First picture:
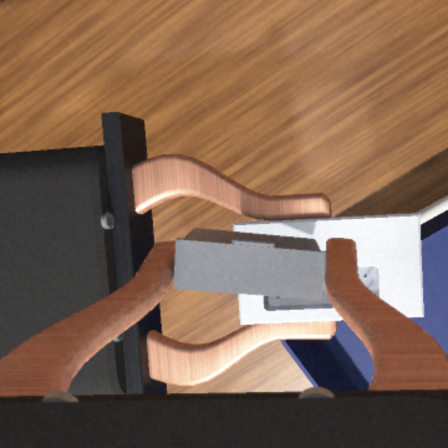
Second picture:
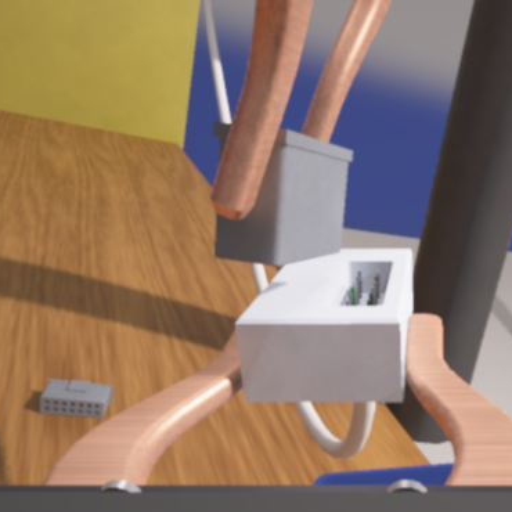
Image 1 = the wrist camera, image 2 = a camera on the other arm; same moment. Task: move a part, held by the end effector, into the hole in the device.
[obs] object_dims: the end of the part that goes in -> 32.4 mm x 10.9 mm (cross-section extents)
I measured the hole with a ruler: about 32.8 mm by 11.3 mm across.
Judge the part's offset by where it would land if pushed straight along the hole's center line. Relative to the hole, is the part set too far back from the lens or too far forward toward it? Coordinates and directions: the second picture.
Too far forward toward the lens, 13.9 mm.
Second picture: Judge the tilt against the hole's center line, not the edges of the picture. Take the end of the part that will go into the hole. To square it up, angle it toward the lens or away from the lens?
Away from the lens
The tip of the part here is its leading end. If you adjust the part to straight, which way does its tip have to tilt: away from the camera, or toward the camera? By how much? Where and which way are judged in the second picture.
Away from the camera, 8 degrees
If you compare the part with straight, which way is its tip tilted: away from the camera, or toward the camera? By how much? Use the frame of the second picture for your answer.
Toward the camera, 8 degrees
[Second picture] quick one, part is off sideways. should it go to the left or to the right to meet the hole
to the right
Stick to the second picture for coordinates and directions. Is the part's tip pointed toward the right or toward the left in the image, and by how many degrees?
Toward the left, 9°
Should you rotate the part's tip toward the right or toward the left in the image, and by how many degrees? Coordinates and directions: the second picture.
Toward the right, 9°
